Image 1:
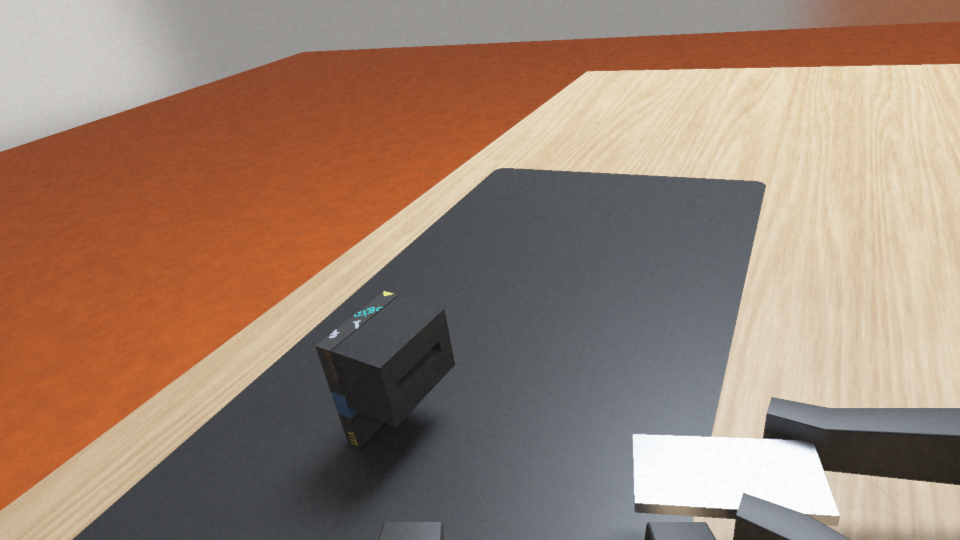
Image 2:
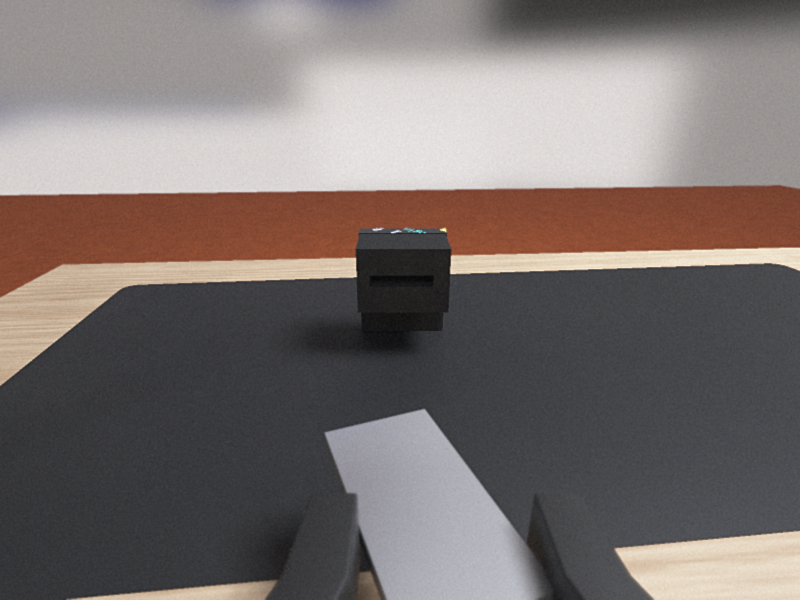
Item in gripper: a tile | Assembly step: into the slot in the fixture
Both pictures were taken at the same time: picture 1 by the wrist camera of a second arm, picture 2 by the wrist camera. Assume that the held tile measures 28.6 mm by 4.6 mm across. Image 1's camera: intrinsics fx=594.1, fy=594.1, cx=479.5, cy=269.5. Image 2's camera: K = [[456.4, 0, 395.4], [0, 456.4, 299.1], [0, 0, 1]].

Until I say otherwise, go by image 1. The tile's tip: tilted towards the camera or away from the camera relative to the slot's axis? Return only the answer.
towards
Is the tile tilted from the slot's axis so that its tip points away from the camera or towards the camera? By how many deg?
towards, 13°
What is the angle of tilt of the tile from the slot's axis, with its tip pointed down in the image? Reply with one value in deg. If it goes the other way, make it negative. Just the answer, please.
17
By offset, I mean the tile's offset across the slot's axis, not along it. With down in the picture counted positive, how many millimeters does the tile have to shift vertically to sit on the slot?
-10.6 mm
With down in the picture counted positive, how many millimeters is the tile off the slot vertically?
10.6 mm
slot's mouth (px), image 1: (419, 366)
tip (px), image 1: (633, 471)
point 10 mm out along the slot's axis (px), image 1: (438, 373)
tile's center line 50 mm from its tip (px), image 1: (799, 479)
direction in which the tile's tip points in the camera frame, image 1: [-0.97, 0.03, 0.24]
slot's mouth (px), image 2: (401, 281)
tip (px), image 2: (376, 427)
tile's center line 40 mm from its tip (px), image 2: (441, 545)
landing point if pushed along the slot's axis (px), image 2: (384, 295)
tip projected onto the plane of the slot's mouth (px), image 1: (411, 391)
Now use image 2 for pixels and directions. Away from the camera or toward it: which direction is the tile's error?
Away from the camera.
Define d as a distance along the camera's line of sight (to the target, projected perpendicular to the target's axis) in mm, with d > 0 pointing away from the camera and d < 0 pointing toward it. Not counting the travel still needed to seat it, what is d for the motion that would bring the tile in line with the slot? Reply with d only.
-7.2
